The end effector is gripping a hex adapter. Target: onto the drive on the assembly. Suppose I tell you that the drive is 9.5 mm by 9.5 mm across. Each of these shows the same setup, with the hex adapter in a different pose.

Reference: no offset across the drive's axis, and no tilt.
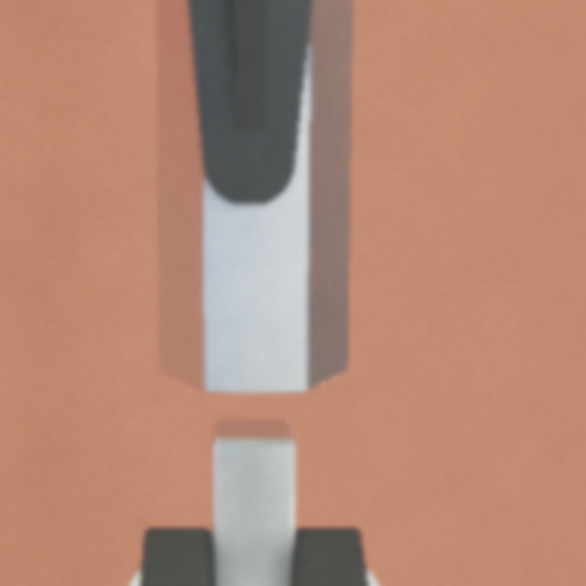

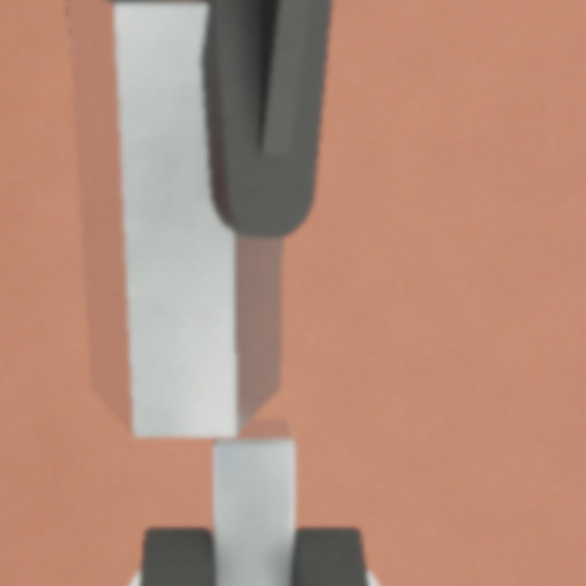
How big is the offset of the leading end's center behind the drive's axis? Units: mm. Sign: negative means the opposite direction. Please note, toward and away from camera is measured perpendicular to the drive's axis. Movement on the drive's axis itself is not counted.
-1.0

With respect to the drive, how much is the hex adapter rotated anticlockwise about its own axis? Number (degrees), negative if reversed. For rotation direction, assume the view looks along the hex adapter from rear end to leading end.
0

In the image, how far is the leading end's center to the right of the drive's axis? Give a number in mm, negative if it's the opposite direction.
-7.7
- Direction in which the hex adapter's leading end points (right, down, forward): [0.01, 0.89, 0.46]

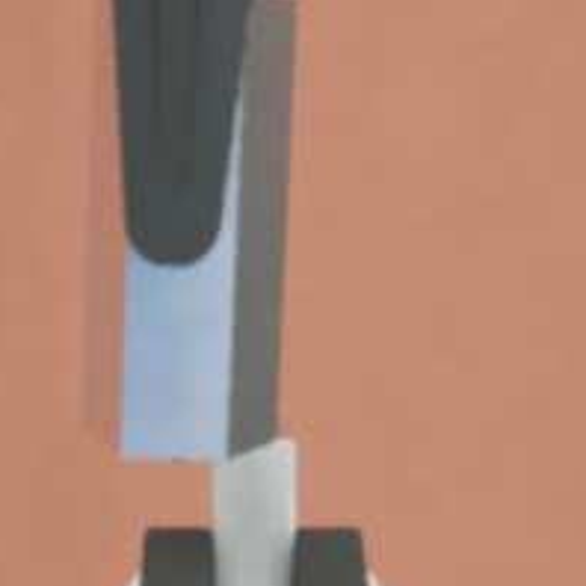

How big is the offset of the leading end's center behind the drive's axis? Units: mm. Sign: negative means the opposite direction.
-6.7

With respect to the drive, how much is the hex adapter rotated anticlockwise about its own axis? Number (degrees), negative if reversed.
-2

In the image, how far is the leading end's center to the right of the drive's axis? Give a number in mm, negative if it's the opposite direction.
-8.5
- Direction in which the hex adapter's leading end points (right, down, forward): [-0.04, 0.99, 0.12]

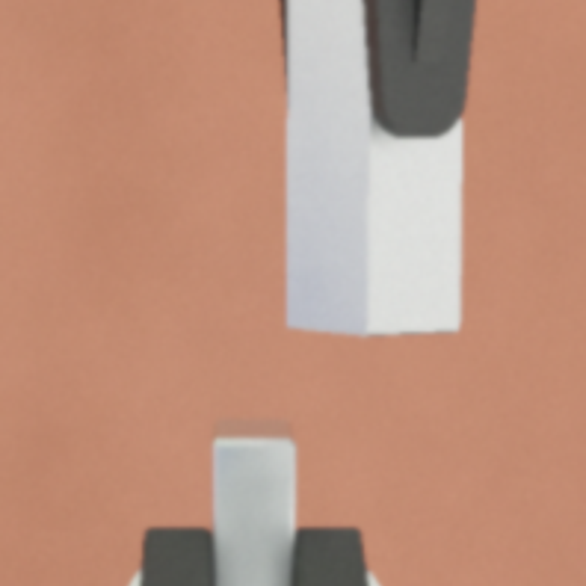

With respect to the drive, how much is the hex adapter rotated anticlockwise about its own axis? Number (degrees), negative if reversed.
+19

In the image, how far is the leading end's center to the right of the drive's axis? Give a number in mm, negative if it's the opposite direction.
+13.9
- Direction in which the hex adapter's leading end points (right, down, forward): [0.00, 1.00, 0.07]

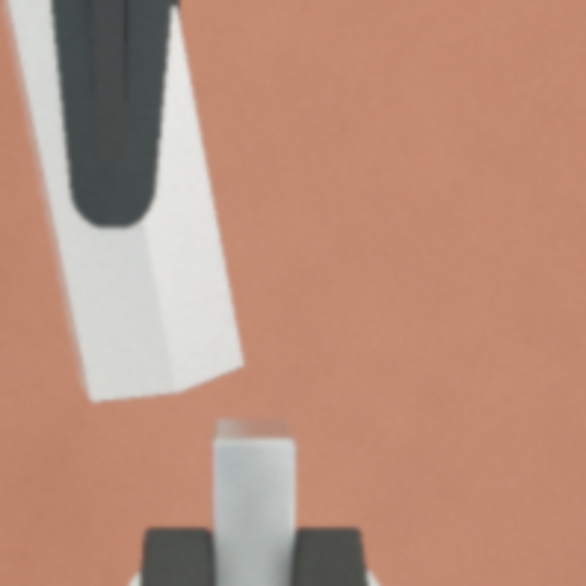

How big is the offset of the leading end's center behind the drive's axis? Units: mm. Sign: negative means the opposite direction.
+12.6

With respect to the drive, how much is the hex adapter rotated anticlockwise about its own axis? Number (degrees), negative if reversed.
-17

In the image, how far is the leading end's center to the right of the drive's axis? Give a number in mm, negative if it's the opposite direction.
-11.2
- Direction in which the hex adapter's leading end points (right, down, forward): [0.18, 0.97, 0.14]

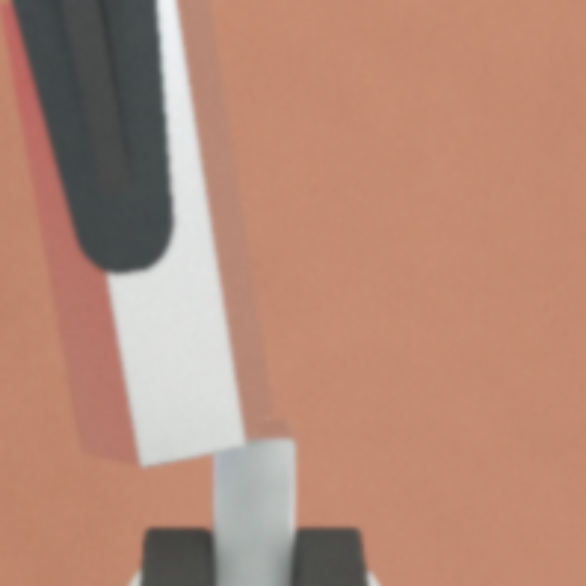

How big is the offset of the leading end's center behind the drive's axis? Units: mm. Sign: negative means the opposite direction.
-8.2

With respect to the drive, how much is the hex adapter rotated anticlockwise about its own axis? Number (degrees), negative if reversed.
+11

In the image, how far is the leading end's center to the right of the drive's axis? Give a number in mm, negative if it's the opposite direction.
-8.4
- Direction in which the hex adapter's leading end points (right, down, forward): [0.15, 0.97, 0.17]

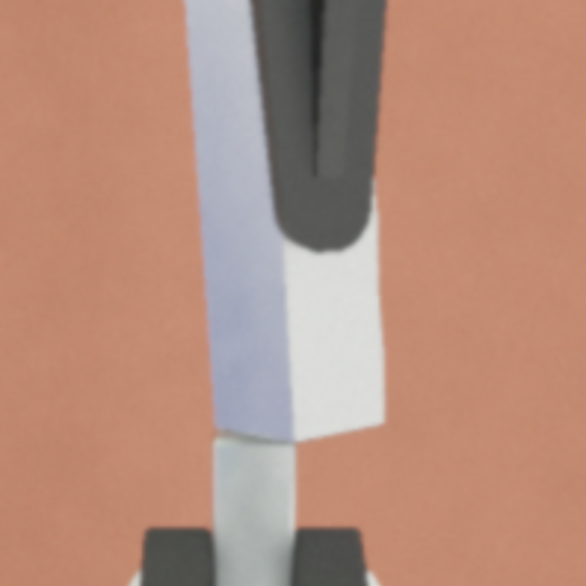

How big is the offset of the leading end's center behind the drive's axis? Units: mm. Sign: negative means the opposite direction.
+0.8

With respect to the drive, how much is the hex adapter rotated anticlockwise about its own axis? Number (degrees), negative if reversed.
+23

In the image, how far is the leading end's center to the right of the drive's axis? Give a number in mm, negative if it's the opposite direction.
+5.7
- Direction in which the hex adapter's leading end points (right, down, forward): [0.07, 0.98, 0.21]

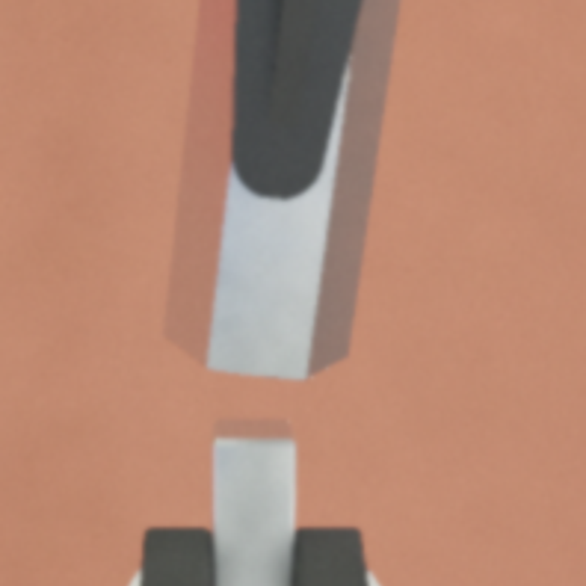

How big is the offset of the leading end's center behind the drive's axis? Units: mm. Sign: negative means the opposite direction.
+2.9

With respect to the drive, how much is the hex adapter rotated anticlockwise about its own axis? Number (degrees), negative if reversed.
-1

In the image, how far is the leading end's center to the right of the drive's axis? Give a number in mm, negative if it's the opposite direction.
+0.2
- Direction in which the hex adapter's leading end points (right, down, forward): [-0.11, 0.96, 0.26]
